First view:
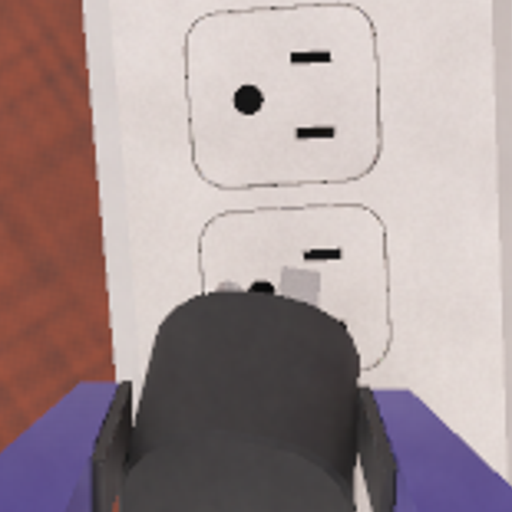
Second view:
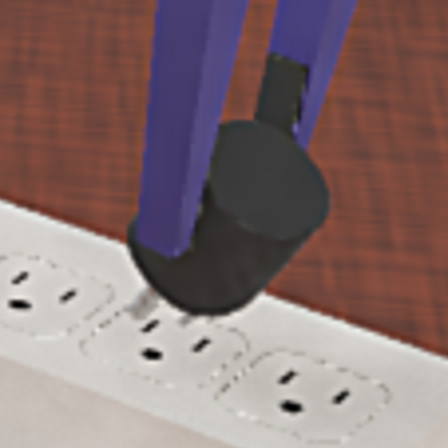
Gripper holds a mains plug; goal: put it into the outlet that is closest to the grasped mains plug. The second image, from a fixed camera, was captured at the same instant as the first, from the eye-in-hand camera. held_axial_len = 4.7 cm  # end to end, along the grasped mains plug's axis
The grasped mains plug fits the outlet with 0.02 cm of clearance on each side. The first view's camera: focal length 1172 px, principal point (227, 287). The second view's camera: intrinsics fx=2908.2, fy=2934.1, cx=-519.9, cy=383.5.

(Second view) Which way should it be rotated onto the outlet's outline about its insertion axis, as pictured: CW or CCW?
CCW

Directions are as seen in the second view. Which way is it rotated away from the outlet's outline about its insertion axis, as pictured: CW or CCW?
CW

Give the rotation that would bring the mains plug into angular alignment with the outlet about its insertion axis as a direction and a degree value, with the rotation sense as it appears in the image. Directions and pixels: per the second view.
anticlockwise 13 deg

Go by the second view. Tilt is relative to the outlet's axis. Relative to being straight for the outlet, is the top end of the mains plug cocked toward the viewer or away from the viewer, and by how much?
Toward the viewer, 18°

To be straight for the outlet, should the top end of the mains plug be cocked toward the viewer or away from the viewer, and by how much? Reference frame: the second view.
Away from the viewer, 18°

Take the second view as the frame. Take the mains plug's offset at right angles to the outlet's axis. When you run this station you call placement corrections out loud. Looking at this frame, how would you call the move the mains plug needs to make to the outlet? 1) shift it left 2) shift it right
2

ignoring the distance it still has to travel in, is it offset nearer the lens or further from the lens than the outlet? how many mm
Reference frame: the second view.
nearer the lens, 3.9 mm

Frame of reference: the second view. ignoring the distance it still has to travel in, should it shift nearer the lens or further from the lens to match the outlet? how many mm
further from the lens, 3.9 mm

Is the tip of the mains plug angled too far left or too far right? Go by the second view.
Too far left
